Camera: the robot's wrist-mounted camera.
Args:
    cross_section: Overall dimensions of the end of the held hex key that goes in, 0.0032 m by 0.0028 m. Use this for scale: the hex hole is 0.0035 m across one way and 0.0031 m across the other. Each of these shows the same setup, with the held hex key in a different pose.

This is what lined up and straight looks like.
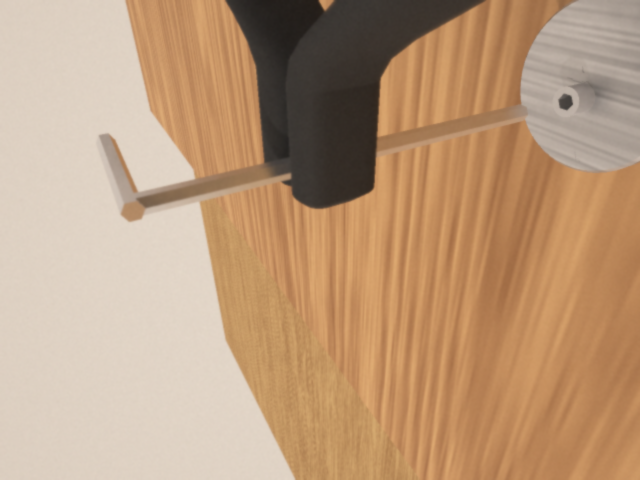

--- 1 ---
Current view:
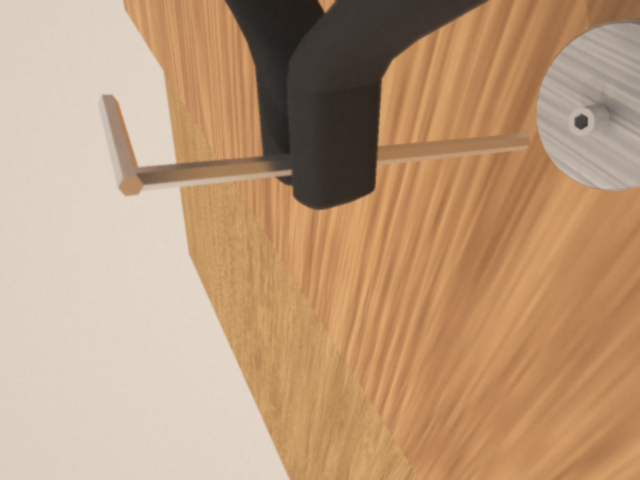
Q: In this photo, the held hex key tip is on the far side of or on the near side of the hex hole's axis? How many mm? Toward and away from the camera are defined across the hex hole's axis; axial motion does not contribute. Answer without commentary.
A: 0.9 mm to the near side
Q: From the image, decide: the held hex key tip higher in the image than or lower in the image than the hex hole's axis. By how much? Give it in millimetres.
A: 1.1 mm lower
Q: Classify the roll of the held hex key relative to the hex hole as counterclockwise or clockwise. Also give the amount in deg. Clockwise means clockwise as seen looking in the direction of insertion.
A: 4.5° counterclockwise
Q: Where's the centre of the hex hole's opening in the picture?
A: (581, 121)

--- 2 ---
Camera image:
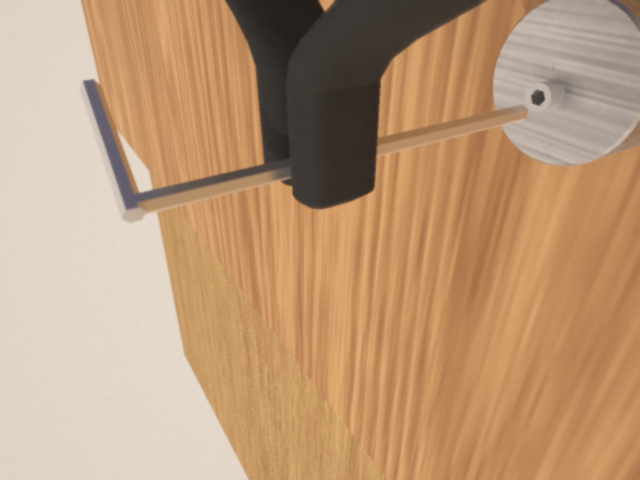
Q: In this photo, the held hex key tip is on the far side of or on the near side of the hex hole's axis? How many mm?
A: 4.4 mm to the near side
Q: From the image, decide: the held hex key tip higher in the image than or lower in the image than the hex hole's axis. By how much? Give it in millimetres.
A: 2.2 mm lower
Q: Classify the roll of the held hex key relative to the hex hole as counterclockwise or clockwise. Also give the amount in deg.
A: 22.7° clockwise
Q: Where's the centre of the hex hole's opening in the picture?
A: (537, 97)
